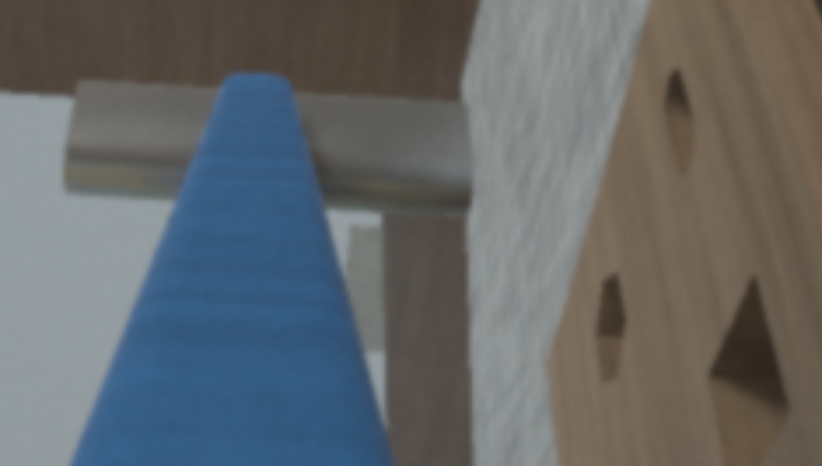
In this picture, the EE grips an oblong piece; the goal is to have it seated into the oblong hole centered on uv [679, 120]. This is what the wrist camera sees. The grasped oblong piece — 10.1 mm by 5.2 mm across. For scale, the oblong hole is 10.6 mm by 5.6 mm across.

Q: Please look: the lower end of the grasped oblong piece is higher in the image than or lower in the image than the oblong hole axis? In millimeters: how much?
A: 3.8 mm lower
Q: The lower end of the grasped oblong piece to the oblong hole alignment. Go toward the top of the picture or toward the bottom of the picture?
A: up
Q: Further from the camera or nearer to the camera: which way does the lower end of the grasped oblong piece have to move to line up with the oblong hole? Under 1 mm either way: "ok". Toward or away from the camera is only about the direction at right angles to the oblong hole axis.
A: further
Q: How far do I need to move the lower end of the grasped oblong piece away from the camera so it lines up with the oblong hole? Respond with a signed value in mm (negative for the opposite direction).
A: 9.6
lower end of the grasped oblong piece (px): (465, 158)
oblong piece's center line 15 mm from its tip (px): (266, 148)
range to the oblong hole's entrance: 11.4 cm
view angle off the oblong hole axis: 72.9°
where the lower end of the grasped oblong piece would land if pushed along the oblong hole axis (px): (712, 169)
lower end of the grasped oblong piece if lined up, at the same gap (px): (452, 109)
